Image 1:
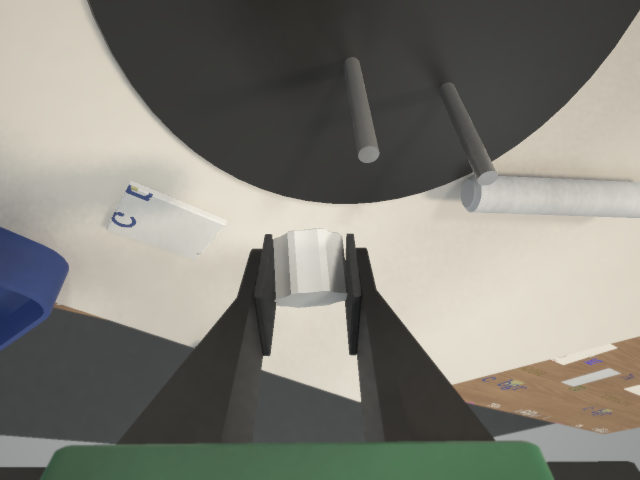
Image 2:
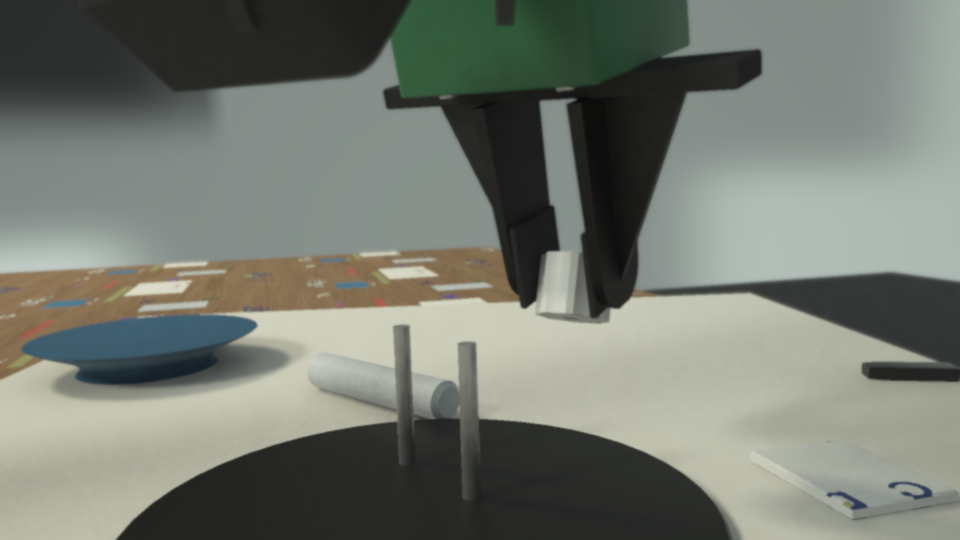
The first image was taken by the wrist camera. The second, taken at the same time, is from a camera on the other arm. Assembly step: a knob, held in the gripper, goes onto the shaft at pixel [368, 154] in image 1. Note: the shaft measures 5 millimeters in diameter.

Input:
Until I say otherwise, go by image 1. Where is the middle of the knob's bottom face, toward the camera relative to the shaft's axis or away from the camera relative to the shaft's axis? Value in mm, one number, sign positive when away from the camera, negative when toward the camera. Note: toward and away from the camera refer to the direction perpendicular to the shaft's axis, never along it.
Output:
+27

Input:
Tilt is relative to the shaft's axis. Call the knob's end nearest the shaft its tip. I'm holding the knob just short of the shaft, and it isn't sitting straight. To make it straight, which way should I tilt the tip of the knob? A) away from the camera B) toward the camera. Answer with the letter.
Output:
A

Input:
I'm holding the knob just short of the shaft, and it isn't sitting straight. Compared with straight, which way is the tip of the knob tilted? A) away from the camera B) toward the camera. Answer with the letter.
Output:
B

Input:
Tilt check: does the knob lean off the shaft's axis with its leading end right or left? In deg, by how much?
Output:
1° left

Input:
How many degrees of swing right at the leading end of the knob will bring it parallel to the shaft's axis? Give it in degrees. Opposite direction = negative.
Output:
+1

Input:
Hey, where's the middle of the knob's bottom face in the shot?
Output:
(307, 241)

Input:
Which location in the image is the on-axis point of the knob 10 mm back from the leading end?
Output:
(309, 274)

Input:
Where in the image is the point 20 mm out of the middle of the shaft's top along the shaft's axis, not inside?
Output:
(380, 217)

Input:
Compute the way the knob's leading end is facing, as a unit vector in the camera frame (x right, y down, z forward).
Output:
[-0.08, -0.93, 0.35]

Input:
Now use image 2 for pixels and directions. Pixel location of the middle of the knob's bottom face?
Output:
(571, 318)

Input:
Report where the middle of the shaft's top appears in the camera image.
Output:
(466, 343)

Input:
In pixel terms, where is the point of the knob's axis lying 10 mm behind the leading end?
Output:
(575, 283)

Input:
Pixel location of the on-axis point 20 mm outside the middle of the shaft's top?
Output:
(464, 268)

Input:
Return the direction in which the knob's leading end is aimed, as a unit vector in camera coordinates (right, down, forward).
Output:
[-0.12, 0.98, -0.15]

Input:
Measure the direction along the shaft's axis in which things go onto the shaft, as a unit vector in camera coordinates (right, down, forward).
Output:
[0.03, 0.99, 0.12]

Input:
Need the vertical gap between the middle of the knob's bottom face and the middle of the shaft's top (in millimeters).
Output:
3

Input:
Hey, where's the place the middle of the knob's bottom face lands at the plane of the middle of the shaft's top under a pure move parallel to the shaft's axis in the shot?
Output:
(572, 329)

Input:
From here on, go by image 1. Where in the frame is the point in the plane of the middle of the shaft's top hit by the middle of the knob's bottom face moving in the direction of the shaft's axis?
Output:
(307, 232)
